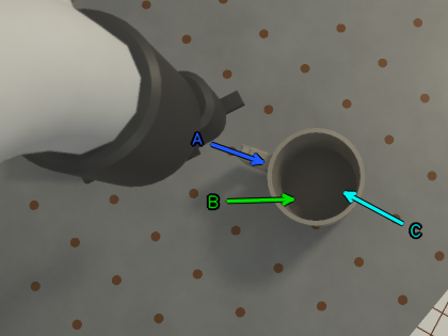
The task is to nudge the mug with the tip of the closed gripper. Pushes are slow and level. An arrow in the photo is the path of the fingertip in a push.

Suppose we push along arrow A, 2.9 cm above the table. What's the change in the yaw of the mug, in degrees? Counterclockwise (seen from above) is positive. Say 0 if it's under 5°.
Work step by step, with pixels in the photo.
The push goes from [212, 144] to [261, 162].
In the photo, it goes mostly right.
The center of mass is at [311, 179].
The push's line passes through the center of mass.
Pushing right, through the center of mass, slides it with almost no turn.
Answer: 0
